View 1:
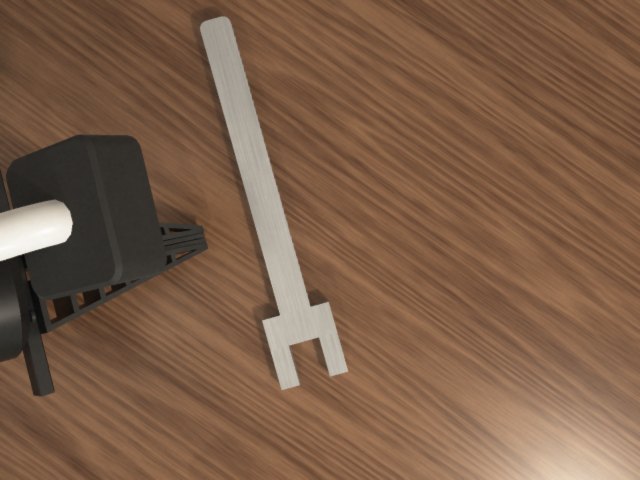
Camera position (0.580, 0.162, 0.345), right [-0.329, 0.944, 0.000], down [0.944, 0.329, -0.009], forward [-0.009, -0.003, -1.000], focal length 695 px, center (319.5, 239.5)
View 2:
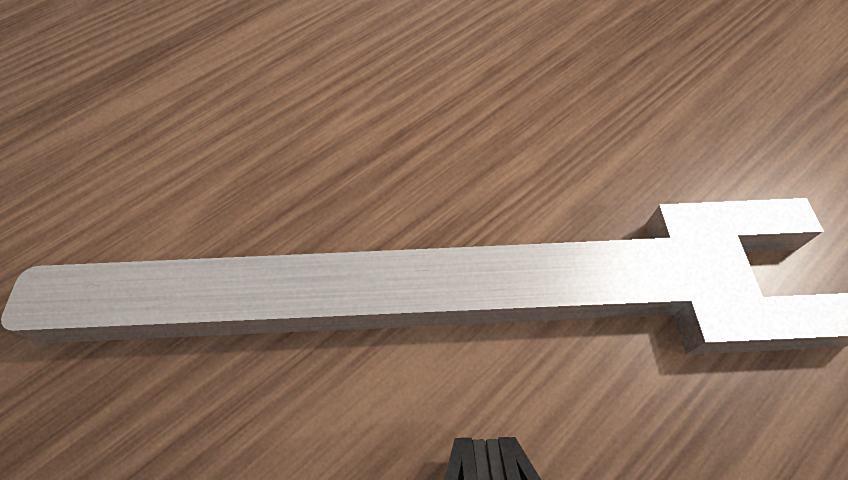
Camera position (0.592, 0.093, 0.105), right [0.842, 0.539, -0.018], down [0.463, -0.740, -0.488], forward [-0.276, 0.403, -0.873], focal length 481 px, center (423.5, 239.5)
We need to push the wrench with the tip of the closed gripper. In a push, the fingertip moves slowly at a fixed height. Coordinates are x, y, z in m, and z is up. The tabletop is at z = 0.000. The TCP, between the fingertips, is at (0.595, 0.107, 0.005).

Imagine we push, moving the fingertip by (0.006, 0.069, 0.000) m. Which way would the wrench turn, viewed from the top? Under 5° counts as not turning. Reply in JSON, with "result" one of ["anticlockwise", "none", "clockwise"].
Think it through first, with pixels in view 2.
The push goes from (484, 448) to (643, 207).
In view 2, it goes mostly up.
The center of mass is at (463, 285).
The push's line passes right of the center of mass.
Pushing up, right of the center of mass, turns it counterclockwise.
Answer: {"result": "anticlockwise"}
